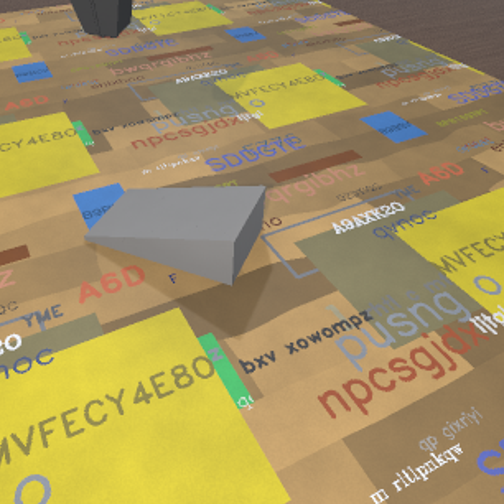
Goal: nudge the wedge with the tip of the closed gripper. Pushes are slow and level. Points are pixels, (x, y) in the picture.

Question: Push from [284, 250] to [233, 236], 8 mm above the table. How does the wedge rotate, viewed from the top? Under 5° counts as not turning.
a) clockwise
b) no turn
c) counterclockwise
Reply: b
